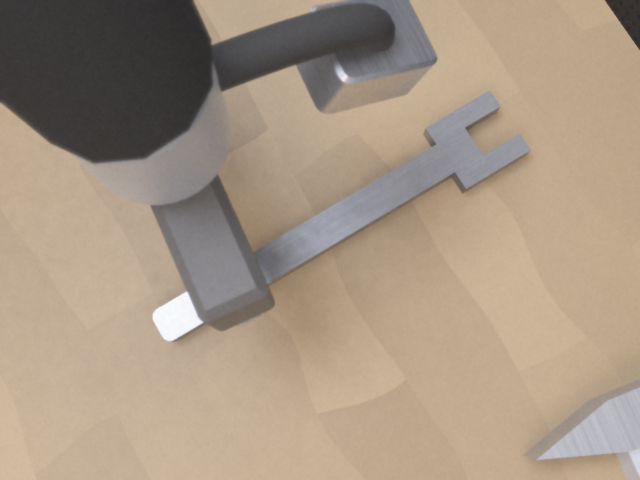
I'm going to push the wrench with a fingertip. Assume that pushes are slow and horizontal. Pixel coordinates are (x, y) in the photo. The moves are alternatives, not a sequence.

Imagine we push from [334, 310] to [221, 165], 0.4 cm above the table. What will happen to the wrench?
It slides, and turns clockwise by about 35° (seen from above).

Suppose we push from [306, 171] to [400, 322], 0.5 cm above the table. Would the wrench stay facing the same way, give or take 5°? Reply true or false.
false

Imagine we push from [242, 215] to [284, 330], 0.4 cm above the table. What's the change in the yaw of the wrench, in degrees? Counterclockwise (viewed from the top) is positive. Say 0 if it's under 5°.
24

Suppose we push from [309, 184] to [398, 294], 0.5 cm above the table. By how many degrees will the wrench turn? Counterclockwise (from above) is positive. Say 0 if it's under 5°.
35

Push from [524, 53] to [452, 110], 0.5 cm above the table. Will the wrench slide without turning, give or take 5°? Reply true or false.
true

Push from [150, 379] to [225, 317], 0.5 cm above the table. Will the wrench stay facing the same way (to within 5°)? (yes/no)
yes
